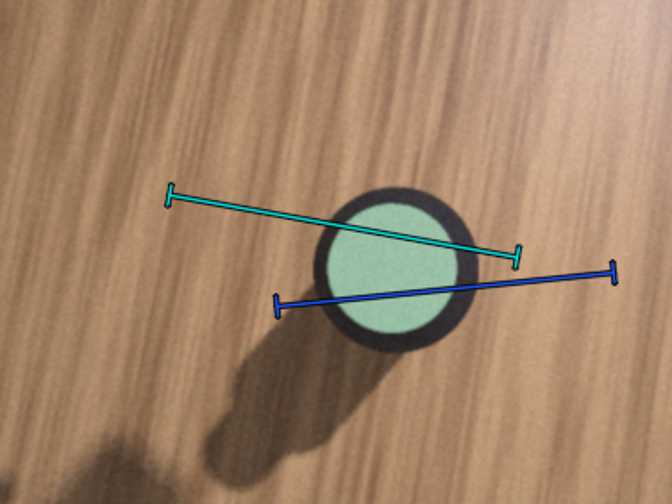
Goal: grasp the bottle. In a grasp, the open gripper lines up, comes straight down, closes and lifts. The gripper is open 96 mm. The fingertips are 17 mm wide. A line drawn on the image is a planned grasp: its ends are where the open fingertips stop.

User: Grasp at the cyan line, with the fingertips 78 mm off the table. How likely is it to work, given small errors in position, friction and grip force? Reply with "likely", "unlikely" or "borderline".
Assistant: likely
